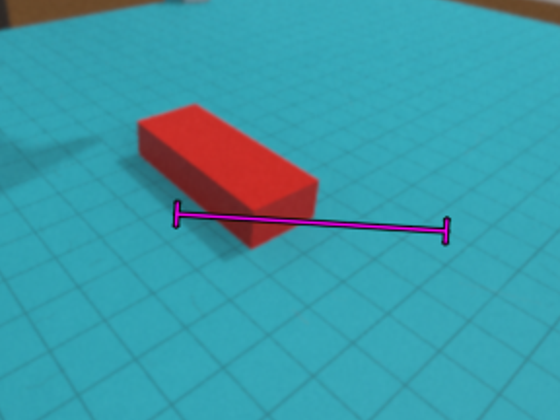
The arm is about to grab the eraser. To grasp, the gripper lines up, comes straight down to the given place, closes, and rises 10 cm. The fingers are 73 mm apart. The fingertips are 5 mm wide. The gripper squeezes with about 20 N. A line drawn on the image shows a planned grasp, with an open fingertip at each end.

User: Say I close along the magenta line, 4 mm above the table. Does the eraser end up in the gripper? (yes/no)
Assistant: no
